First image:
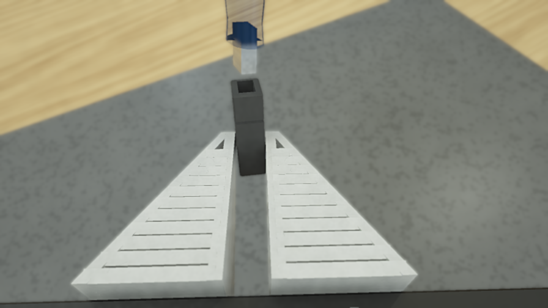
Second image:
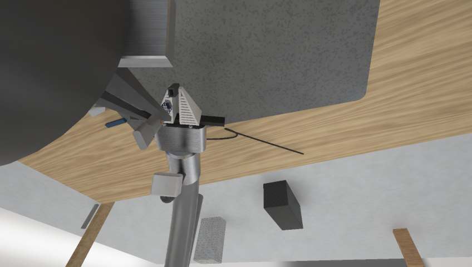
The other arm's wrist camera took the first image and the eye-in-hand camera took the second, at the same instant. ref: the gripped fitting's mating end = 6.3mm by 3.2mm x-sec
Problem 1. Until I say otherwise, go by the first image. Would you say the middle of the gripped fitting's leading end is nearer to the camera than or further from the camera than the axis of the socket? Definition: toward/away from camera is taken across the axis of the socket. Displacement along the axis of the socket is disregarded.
nearer

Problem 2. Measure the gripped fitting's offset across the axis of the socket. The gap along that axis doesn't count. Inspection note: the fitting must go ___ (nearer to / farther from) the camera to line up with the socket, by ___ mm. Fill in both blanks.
Farther from, 10 mm

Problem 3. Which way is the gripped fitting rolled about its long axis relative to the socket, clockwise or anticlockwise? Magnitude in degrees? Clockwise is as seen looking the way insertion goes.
anticlockwise, 13°

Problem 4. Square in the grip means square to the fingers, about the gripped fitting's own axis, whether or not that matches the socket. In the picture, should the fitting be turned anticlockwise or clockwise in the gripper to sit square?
clockwise

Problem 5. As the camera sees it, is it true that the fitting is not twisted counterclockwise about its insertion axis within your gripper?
No

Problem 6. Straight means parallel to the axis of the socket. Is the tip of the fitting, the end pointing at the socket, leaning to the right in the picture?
No

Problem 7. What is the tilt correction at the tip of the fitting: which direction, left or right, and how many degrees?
Right, 4°

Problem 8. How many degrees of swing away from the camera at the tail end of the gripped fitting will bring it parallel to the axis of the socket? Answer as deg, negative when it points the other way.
-2
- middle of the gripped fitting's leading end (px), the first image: (244, 69)
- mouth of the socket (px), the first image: (246, 86)
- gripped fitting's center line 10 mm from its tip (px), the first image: (244, 18)
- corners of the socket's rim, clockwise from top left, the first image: (236, 81), (252, 79), (255, 91), (238, 93)
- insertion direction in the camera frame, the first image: [0.03, 0.83, 0.56]
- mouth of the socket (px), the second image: (171, 92)
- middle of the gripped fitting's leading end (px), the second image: (169, 103)
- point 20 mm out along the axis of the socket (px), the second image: (165, 98)
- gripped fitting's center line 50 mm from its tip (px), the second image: (156, 120)
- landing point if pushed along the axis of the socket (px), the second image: (172, 101)
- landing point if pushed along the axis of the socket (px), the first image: (246, 104)

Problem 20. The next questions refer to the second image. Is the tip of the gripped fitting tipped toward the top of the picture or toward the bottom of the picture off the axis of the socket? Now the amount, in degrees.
down, 2°

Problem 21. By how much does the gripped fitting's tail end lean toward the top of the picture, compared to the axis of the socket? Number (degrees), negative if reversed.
2
